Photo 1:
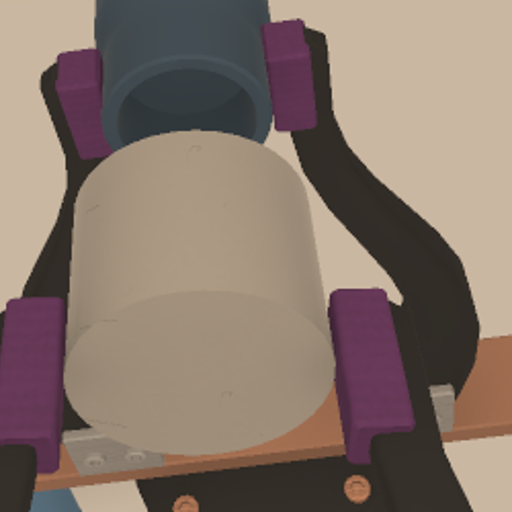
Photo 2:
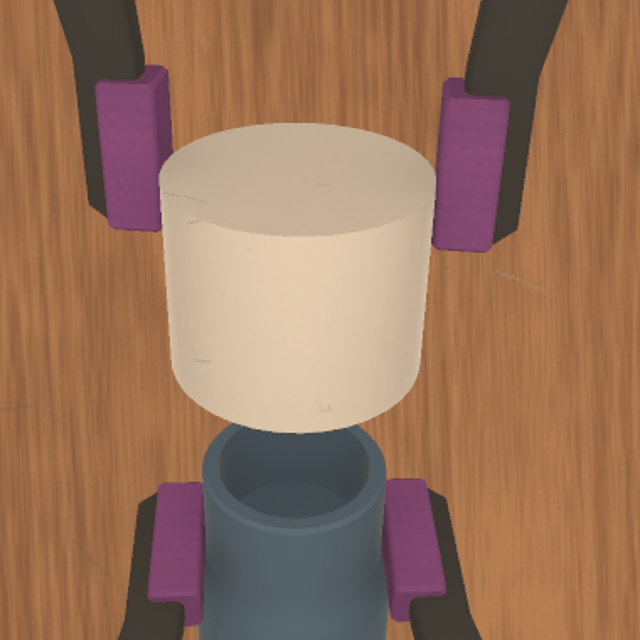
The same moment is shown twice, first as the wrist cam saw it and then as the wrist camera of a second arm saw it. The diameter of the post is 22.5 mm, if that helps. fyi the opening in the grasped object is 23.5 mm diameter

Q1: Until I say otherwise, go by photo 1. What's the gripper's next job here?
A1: It's lined up and straight, so slide it straight on.
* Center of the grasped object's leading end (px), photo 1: (191, 214)
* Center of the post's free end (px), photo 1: (187, 122)
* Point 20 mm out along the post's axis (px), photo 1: (193, 239)
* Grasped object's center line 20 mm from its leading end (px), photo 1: (199, 357)
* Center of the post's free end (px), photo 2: (294, 462)
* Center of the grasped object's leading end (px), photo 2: (295, 353)
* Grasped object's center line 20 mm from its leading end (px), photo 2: (297, 194)
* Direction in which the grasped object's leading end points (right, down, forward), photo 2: [0.00, 0.88, 0.48]
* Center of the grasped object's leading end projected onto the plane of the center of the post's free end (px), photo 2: (294, 462)
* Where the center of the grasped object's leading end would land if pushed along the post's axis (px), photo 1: (187, 122)
